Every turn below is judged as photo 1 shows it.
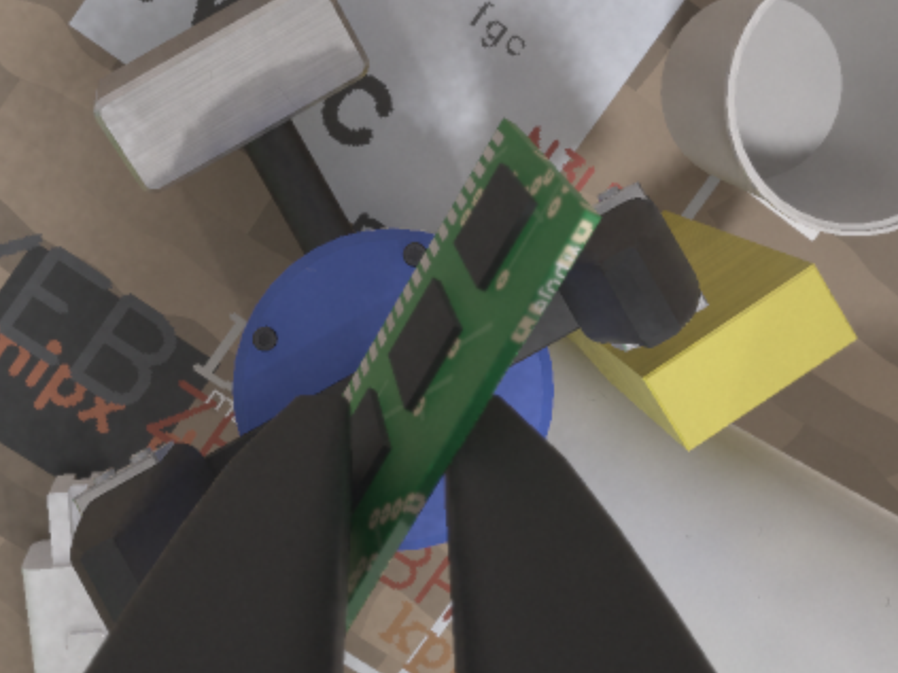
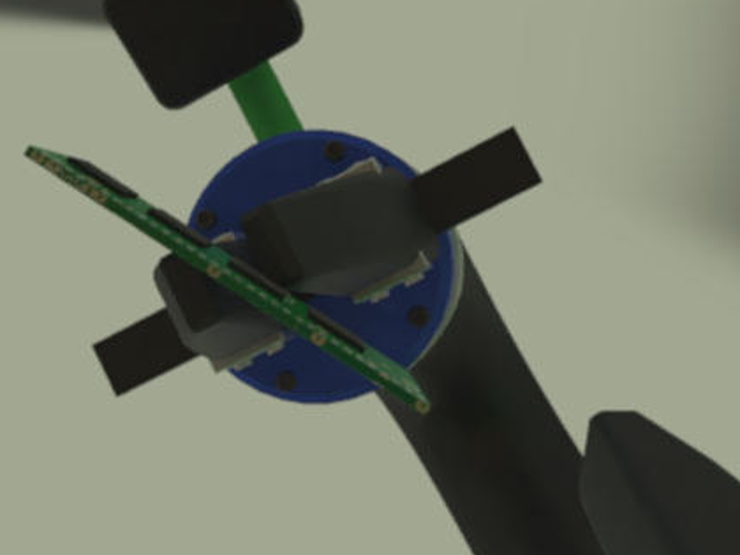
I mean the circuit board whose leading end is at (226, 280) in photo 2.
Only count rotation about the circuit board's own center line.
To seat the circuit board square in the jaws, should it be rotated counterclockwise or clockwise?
counterclockwise

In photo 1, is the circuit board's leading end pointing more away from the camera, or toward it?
away
